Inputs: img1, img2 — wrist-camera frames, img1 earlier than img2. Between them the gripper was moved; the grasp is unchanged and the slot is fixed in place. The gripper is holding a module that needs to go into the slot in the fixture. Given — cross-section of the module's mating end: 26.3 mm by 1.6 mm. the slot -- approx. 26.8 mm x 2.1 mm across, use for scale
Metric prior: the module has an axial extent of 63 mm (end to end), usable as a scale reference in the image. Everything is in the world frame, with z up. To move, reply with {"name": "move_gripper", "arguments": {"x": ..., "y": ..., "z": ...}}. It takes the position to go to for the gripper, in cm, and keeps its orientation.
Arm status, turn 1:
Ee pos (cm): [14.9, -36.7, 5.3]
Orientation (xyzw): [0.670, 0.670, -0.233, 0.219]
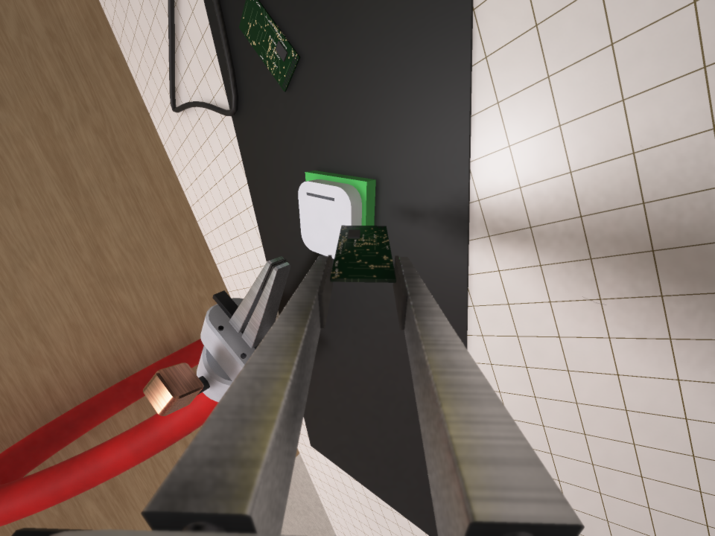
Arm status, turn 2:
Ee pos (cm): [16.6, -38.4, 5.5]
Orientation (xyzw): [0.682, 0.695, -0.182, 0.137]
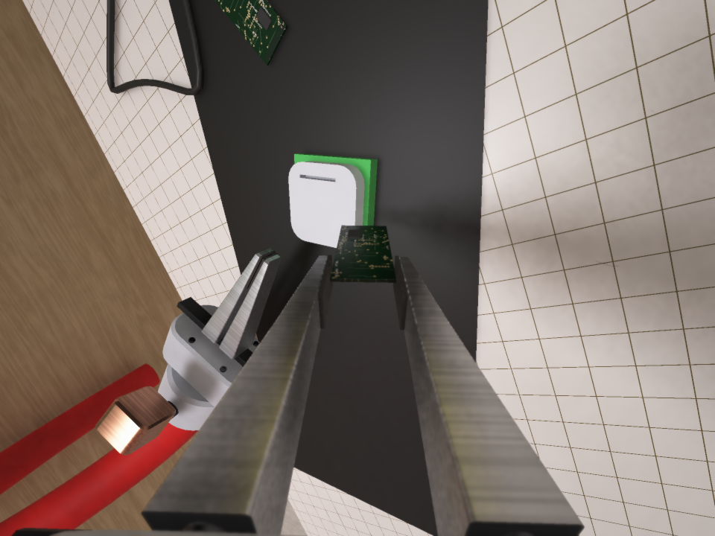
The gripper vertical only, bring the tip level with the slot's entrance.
{"name": "move_gripper", "arguments": {"x": 16.6, "y": -38.4, "z": 4.8}}

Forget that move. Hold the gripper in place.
{"name": "move_gripper", "arguments": {"x": 16.6, "y": -38.4, "z": 5.5}}
